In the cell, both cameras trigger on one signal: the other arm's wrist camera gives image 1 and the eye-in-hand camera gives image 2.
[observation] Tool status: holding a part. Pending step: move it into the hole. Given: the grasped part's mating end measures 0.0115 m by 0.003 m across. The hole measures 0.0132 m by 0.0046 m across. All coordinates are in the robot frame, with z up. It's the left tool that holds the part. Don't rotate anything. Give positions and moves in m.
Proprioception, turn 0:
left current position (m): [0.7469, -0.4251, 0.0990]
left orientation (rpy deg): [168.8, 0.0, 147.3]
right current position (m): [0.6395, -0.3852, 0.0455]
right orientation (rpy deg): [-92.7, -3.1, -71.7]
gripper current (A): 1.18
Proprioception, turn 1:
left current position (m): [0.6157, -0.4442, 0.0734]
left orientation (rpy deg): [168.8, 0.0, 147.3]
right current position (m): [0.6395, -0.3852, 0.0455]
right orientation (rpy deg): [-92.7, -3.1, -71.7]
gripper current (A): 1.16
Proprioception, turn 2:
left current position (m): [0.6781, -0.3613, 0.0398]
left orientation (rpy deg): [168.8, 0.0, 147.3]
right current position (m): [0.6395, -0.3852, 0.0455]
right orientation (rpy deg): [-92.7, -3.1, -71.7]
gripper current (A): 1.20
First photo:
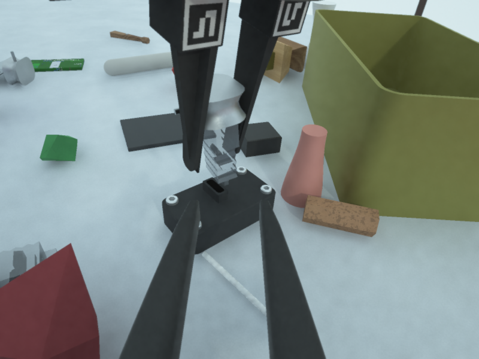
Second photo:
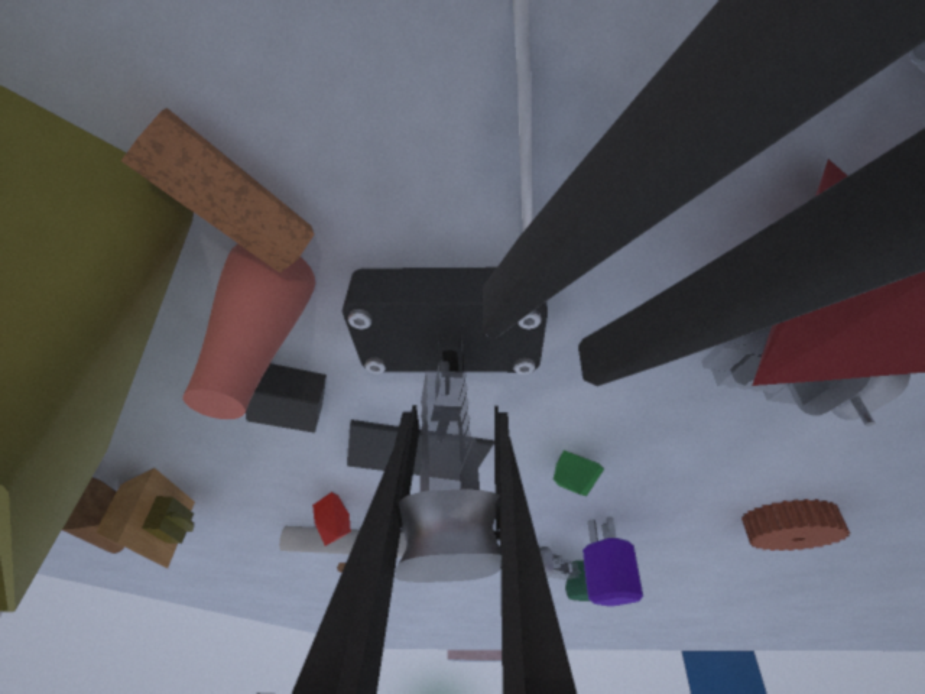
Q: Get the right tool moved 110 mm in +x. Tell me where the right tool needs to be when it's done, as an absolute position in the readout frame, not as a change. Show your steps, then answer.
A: Now at [0.6395, -0.3852, 0.0455]
Move by [0.1100, 0.0000, 0.0000]
x: 0.6395 + 0.1100 = 0.7495
y: -0.3852 + 0.0000 = -0.3852
z: 0.0455 + 0.0000 = 0.0455
=> [0.7495, -0.3852, 0.0455]

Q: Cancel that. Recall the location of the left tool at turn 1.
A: [0.6157, -0.4442, 0.0734]
